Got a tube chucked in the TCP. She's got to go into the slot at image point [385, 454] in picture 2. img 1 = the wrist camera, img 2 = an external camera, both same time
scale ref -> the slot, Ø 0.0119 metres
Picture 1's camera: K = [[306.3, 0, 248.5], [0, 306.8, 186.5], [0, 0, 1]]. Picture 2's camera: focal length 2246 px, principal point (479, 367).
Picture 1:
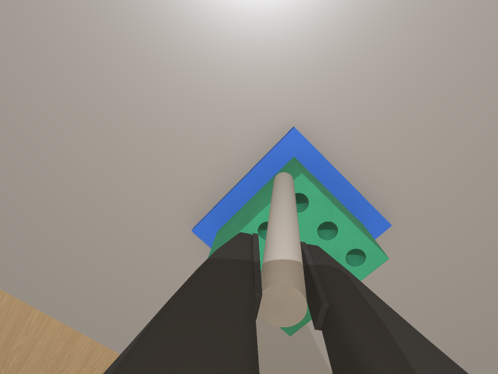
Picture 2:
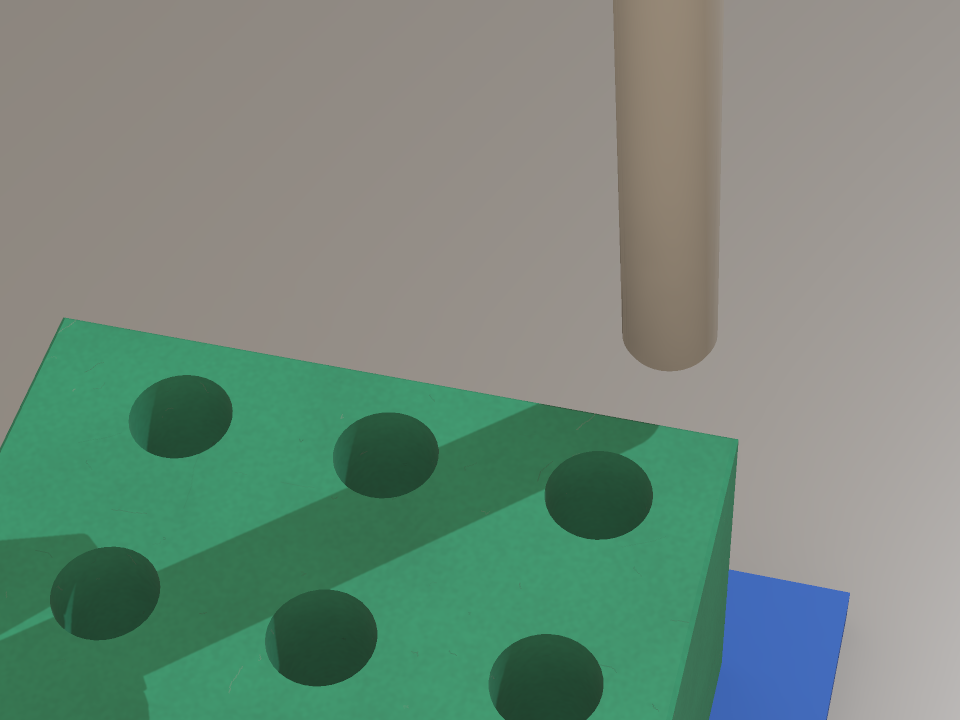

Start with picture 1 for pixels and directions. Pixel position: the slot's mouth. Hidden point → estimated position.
(267, 230)
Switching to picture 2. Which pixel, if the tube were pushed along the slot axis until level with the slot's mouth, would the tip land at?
(668, 384)
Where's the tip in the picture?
(669, 339)
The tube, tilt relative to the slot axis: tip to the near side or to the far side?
near side
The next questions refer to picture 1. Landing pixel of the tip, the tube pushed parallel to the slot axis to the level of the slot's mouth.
(282, 177)
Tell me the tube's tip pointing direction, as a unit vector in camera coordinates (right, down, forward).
[0.11, -0.27, 0.96]
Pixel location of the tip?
(283, 181)
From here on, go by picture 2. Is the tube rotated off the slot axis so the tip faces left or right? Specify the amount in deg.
right, 1°
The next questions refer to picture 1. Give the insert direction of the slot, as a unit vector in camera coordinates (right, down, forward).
[0.05, -0.28, 0.96]
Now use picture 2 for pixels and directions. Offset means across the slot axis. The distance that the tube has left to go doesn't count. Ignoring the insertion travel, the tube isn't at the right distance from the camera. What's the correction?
Bring it closer to the camera.
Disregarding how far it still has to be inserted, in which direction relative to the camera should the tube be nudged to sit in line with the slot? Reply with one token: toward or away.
toward
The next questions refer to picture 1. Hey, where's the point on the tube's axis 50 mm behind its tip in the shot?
(283, 215)
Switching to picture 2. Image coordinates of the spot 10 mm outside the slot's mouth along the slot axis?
(378, 400)
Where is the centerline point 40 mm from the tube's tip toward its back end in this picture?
(668, 64)
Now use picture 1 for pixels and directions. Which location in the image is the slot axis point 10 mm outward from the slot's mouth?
(268, 238)
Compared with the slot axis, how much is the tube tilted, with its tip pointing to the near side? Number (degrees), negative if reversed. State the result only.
-1
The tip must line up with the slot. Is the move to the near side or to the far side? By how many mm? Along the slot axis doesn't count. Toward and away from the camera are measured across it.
far side, 31 mm
